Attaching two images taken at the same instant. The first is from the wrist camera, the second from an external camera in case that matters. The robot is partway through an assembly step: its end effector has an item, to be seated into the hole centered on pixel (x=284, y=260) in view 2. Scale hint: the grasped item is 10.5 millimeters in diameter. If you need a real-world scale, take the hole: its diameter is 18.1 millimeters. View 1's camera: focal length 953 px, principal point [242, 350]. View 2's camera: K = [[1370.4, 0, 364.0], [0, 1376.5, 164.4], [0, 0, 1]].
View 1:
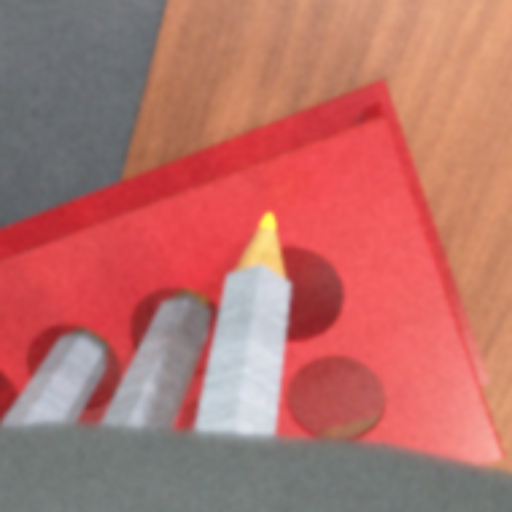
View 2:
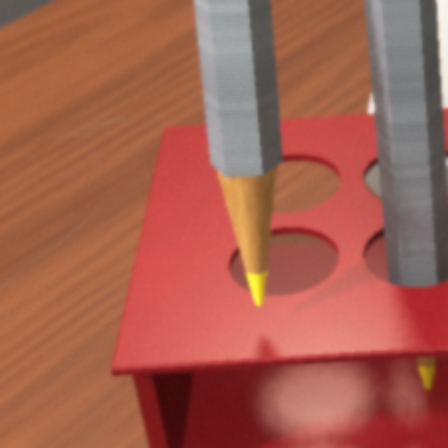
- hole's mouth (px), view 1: [292, 295]
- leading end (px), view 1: [269, 217]
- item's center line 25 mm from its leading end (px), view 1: [255, 300]
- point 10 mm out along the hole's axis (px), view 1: [286, 319]
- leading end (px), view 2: [259, 303]
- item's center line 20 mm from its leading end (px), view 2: [248, 184]
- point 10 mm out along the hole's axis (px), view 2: [277, 210]
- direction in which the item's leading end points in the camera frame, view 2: [0.05, 0.91, 0.42]
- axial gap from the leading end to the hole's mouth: 4.2 mm
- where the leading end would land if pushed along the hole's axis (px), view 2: [262, 324]
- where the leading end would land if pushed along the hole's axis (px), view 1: [271, 209]
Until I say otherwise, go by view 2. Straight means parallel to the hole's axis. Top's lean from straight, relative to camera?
8.8° away from the camera.
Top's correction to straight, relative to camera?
8.8° toward the camera.
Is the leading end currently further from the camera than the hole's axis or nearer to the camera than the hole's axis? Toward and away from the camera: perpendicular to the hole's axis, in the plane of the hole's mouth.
nearer
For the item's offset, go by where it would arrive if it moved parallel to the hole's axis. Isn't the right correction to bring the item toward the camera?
No
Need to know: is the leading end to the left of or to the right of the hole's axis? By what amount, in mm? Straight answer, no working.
4.8 mm left
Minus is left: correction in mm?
4.8 mm
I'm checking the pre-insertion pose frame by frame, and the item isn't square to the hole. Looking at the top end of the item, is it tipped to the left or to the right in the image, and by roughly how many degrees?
To the right, about 3.1°
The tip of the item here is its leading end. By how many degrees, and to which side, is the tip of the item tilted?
3.1° to the left
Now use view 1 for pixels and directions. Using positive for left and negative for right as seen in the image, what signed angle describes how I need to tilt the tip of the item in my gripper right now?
-3.9°
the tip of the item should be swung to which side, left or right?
right
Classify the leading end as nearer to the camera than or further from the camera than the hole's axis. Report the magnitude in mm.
14.2 mm nearer
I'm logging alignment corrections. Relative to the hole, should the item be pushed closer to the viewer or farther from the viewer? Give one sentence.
It should be pushed farther from the viewer.
